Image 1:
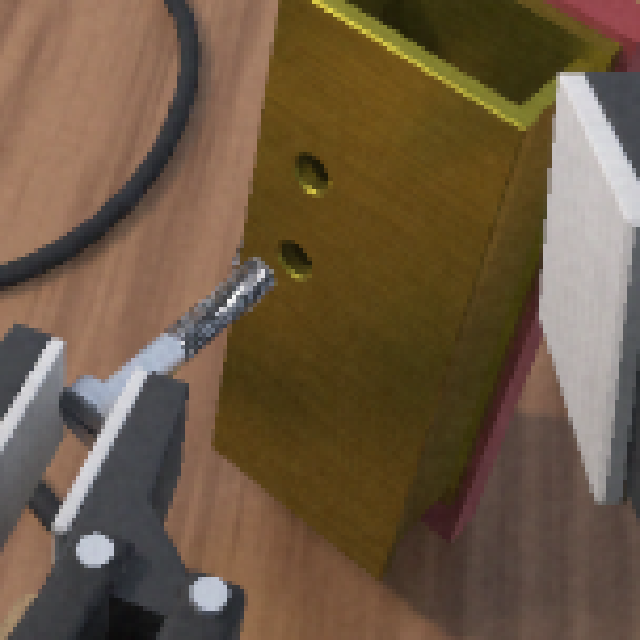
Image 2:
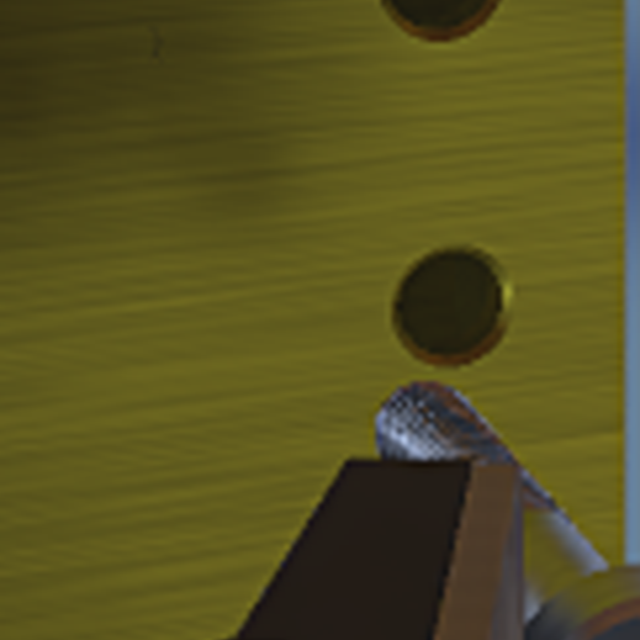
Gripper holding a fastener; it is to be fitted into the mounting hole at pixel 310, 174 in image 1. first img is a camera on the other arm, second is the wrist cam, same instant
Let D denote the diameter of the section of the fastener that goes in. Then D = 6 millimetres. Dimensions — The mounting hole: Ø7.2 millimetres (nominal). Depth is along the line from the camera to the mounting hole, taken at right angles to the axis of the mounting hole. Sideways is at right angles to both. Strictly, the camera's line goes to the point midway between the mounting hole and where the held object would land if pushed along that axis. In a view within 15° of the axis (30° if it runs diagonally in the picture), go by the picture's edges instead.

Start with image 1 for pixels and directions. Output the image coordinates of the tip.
[262, 273]
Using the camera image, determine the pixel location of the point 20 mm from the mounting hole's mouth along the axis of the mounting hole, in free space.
[232, 233]
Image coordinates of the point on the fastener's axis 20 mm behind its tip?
[177, 345]
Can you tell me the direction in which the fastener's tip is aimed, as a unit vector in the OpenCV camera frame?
[0.64, -0.50, 0.59]
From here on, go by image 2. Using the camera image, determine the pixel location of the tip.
[422, 427]
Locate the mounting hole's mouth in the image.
[453, 307]
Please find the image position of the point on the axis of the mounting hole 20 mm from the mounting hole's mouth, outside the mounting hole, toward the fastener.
[548, 414]
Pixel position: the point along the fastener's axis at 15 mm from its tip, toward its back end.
[496, 520]
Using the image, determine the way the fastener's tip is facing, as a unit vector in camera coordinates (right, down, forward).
[-0.34, -0.39, 0.86]
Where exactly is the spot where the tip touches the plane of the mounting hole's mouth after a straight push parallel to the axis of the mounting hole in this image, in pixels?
[327, 304]
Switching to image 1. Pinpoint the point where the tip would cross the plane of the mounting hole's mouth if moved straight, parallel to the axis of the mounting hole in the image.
[347, 204]
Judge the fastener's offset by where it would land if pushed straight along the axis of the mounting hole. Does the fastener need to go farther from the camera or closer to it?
Farther from the camera, by 3 mm.
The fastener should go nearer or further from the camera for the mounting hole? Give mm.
Further, 3 mm.
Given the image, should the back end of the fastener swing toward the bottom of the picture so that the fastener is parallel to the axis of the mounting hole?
no
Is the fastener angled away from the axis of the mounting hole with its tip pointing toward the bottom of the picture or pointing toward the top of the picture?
up
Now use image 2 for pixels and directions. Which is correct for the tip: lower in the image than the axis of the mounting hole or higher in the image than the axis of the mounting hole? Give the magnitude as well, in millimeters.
higher, 1 mm
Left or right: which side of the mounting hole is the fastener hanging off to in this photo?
left
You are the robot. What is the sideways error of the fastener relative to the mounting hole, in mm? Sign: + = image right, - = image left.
-8 mm
